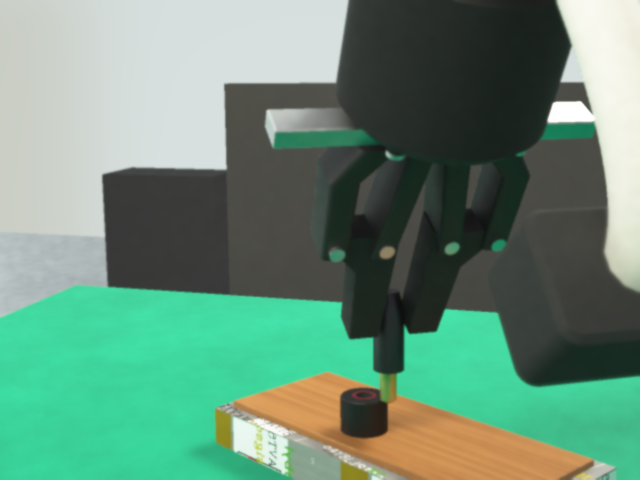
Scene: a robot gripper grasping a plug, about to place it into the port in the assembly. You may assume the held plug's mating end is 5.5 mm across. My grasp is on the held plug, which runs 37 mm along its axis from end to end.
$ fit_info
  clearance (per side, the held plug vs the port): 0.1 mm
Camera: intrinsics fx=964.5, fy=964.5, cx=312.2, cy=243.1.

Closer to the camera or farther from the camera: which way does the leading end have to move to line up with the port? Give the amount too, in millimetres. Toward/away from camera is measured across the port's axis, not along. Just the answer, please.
Farther, 6.0 mm
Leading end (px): [388, 401]
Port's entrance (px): [364, 395]
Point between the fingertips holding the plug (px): [388, 323]
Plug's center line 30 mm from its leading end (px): [388, 312]
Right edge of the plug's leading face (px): [394, 401]
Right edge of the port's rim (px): [372, 395]
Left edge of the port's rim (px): [355, 395]
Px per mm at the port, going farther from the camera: 1.0
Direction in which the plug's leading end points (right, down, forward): [0.01, 0.98, 0.19]
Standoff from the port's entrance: 0.1 mm
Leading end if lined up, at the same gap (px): [364, 394]
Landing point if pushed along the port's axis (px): [388, 401]
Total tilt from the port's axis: 0°
